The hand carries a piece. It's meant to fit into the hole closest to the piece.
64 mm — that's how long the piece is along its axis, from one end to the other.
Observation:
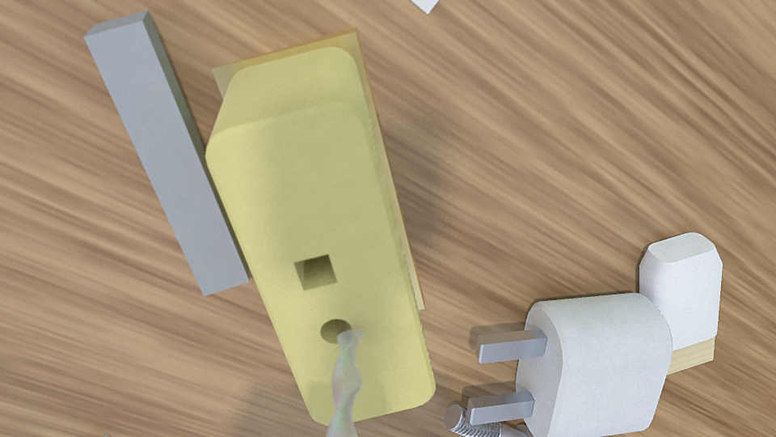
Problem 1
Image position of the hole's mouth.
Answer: [336, 331]
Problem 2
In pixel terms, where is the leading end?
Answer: [350, 335]
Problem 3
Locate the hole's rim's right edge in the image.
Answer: [352, 330]
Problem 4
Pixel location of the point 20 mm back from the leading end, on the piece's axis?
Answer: [344, 412]
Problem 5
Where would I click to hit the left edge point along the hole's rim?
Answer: [320, 332]
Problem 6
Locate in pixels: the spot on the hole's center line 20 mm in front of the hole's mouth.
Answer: [339, 406]
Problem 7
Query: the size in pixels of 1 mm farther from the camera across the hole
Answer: 4.0
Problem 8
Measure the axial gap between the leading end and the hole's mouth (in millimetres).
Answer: 1.4 mm
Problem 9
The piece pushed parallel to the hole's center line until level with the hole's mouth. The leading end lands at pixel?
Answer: [350, 330]
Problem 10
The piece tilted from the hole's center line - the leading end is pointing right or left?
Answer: right
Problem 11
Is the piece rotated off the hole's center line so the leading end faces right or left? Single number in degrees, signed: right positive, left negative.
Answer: 6
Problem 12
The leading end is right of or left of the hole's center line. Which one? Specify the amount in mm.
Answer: right, 2.8 mm
